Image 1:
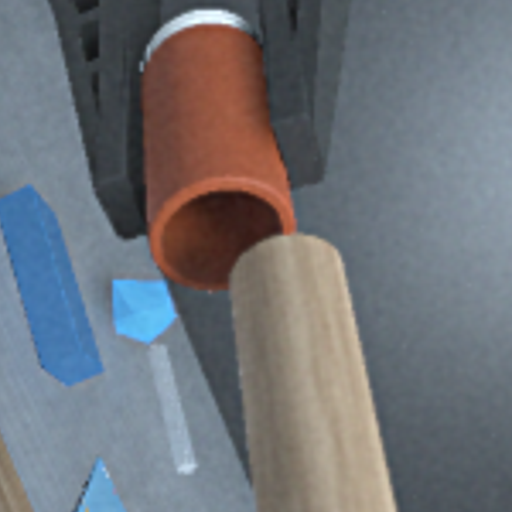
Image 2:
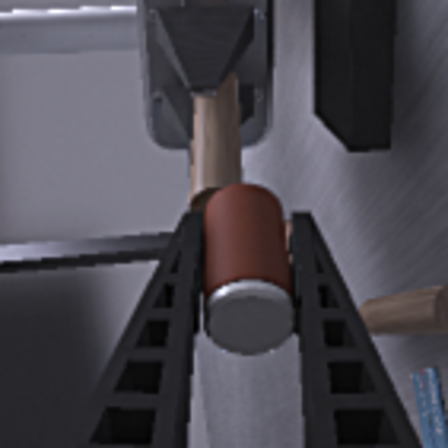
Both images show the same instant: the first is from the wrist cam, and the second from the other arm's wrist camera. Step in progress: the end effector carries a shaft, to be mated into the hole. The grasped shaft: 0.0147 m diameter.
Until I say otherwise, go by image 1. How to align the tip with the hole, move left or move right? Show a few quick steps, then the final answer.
Tip at (285, 278), hole at (221, 239)
Gap along the axis ≈ 7.1 mm
Pushed straight in, it lands at (279, 241)
Its miss has a component of 57.3 px right
Scale that way ≈ 7.52 px/mm
Offset = 57.3 / 7.52 = 7.6 mm
Final answer: Left
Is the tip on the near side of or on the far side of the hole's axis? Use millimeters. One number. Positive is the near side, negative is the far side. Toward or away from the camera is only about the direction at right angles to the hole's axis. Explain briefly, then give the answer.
Image 1: tip at (285, 278), hole at (221, 239)
Image 2: tip at (216, 209), hole at (244, 214)
Let g be the gap along the axis, d the offset away from image 1's camera, and s the offset to the right in image 1
s ≈ 7.6 mm
In image 1 it looks 6.1 mm out along the axis: 0.67 g + 0.75 d - 0.03 s = 6.1
In image 2 it looks 1.6 mm out along the axis: 0.58 g - 0.81 d - 0.1 s = 1.6
Solving: g = 7.1 mm, d = 2.1 mm
Final answer: -2.1
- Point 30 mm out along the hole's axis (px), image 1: (241, 414)
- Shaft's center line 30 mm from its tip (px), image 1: (316, 465)
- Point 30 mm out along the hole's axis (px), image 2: (241, 154)
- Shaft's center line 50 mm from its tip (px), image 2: (217, 120)
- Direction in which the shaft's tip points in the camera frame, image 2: [0.04, 0.54, -0.84]
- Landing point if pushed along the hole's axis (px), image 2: (216, 226)
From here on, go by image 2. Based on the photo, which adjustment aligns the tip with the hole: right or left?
Right
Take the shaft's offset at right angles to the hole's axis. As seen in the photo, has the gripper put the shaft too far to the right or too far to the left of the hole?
It has put it too far to the left.
